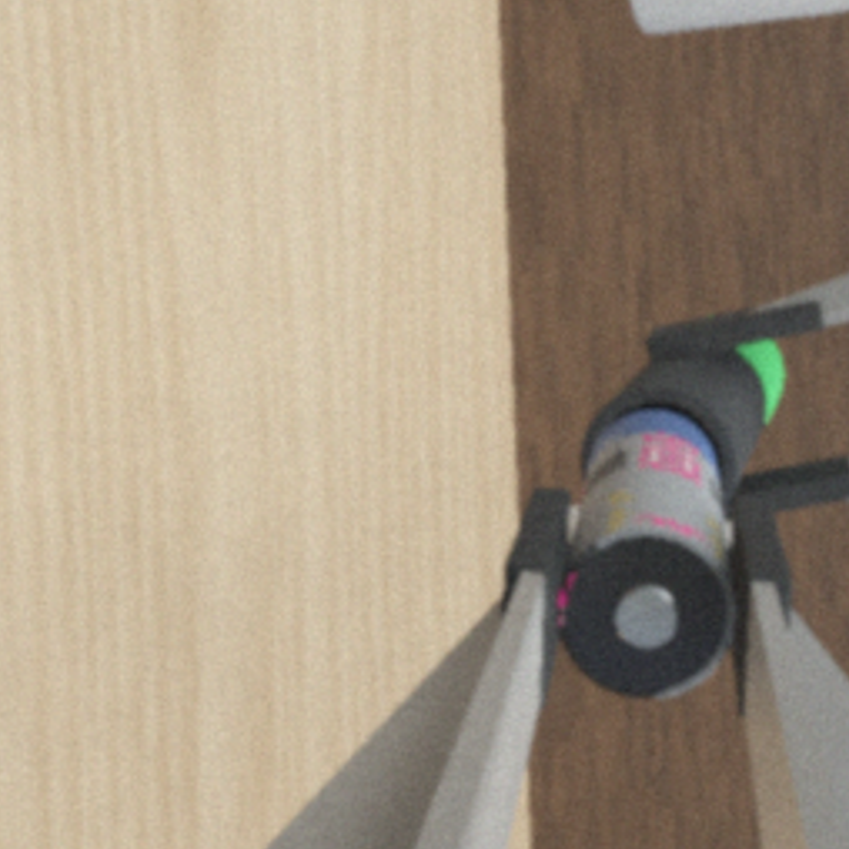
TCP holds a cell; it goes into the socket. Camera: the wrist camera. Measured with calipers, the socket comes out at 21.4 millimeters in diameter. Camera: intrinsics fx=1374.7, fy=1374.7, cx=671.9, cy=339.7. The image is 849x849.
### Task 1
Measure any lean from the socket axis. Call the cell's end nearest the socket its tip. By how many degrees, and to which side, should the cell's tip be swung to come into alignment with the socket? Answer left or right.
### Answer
10.6 degrees, right

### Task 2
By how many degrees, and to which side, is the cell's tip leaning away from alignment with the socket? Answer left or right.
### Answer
10.6 degrees, left

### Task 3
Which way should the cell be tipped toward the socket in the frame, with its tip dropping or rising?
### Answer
rising

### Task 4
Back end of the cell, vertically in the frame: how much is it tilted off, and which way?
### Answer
2.3°, up
